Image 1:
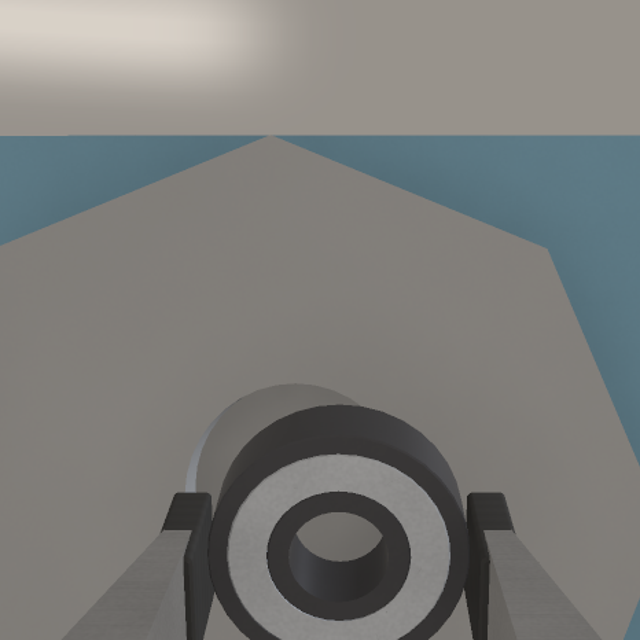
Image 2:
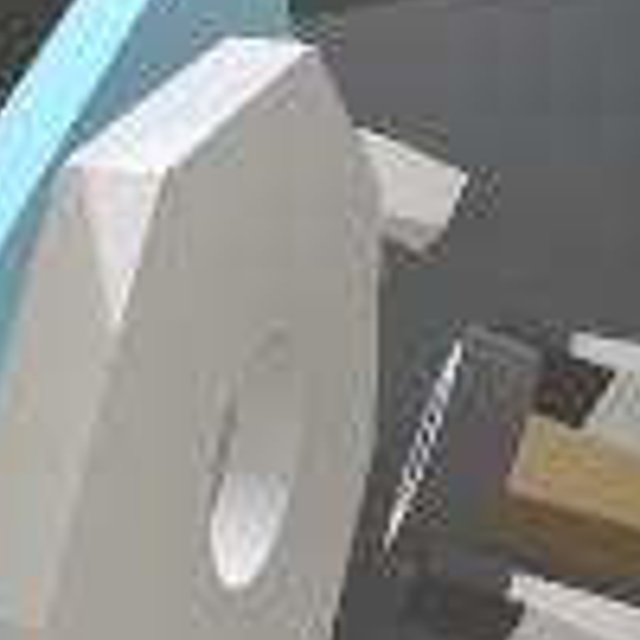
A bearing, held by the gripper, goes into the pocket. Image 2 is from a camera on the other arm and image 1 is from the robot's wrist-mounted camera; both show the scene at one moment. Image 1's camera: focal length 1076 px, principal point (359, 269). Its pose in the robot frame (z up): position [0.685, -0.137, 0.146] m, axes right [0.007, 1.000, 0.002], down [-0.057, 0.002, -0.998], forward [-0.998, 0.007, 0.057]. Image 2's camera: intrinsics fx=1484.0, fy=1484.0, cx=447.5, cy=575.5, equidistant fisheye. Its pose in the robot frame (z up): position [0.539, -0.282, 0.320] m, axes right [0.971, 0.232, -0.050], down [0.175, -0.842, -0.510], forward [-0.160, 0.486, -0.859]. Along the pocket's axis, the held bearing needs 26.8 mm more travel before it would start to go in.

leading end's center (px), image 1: (340, 519)
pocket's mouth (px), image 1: (294, 494)
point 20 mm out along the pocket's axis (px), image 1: (287, 510)
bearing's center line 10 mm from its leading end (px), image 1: (339, 547)
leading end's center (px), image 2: (423, 443)
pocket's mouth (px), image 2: (259, 461)
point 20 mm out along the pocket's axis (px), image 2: (369, 481)
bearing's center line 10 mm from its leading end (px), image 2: (477, 462)
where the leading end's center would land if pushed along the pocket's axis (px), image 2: (277, 417)
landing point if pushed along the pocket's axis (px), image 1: (343, 496)
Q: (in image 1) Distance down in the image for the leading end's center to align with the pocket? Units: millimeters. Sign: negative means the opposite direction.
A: 0
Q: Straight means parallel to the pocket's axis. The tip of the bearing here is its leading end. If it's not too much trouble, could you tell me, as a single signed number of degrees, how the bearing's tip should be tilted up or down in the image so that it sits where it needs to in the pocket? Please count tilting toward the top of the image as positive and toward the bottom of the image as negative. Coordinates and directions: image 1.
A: -18°
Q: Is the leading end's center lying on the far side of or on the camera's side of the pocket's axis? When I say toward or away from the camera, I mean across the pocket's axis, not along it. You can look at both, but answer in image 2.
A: far side
